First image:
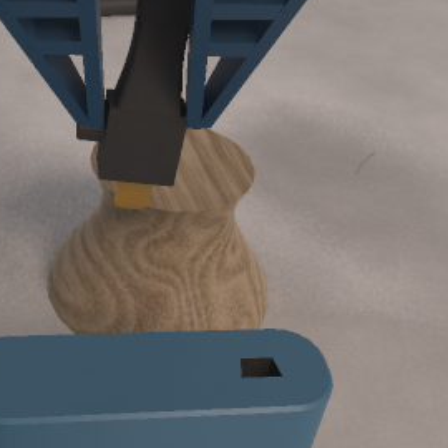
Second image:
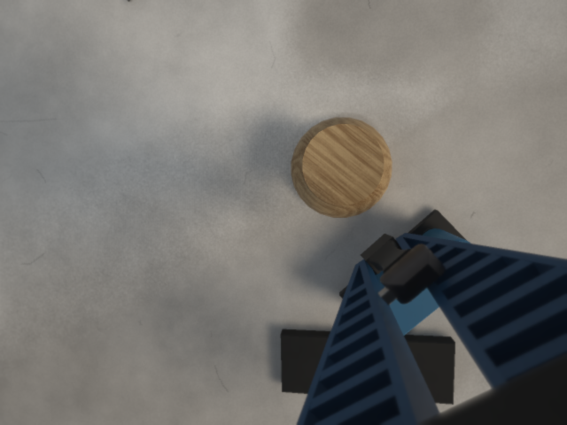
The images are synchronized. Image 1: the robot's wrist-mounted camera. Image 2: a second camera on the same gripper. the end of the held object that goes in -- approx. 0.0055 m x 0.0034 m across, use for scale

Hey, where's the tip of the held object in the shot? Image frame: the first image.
[128, 204]
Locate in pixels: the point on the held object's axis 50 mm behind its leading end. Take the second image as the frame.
[420, 279]
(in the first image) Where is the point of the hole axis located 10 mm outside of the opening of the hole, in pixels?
[272, 317]
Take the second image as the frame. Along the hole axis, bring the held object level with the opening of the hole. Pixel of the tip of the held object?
[371, 243]
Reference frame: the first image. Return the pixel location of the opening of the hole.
[259, 367]
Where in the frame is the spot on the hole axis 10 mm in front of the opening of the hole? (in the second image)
[465, 274]
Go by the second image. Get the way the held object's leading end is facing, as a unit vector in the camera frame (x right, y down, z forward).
[0.07, -0.03, 1.00]
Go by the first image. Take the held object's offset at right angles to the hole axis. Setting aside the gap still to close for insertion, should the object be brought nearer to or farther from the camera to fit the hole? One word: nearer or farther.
nearer
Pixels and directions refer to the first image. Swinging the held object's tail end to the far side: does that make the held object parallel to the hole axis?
no
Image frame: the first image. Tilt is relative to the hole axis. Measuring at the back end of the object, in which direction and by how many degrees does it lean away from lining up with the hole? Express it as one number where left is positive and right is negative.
-5°
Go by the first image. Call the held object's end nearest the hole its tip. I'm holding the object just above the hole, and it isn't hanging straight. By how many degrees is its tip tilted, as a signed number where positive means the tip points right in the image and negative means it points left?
-5°
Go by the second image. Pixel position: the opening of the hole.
[454, 267]
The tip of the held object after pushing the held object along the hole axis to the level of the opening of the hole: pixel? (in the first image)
[125, 250]
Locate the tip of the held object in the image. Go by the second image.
[374, 248]
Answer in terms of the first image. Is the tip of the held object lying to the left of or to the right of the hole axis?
left
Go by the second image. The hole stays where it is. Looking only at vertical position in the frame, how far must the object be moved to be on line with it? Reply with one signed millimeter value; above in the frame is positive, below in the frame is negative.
-8.8 mm
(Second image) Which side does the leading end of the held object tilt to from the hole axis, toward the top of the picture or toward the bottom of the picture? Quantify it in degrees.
down, 4°
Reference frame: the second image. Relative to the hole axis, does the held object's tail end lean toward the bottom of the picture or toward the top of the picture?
up
